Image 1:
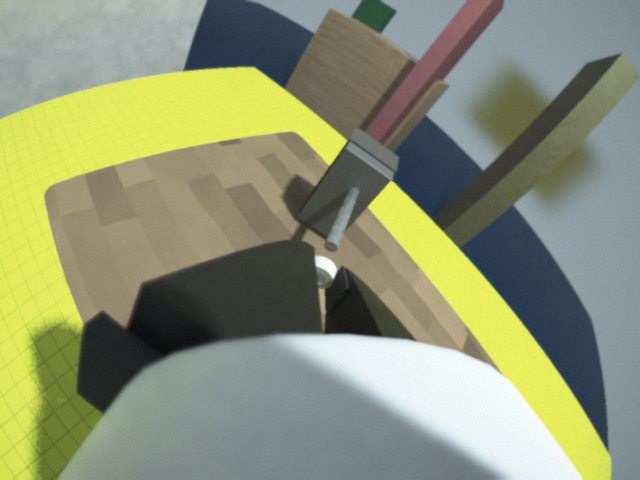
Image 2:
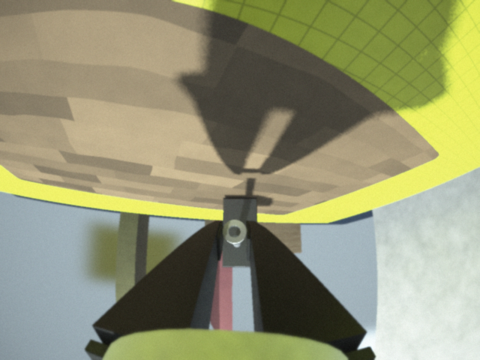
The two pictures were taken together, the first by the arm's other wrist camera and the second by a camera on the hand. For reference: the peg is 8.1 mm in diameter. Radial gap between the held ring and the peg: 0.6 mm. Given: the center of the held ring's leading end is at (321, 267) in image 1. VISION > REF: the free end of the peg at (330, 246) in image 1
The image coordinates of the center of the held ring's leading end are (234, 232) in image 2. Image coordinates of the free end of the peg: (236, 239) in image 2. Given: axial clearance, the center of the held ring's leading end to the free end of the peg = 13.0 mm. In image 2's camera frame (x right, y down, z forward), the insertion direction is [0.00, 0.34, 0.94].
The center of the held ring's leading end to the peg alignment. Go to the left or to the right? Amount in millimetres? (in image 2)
Right, 0.8 mm

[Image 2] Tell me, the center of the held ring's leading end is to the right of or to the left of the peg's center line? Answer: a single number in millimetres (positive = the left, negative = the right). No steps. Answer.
+0.8

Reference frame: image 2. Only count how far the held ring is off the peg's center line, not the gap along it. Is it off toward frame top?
Yes

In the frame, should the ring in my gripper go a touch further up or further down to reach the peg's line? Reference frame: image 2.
down
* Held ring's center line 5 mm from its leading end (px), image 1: (318, 273)
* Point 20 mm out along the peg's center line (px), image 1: (320, 271)
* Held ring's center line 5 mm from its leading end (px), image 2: (234, 231)
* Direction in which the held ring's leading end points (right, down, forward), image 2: [0.00, 0.34, 0.94]
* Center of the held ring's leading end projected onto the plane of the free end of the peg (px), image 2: (235, 234)
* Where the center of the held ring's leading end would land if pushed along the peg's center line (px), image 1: (327, 252)

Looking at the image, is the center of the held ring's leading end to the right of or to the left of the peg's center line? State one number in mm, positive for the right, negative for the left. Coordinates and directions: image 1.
-0.4
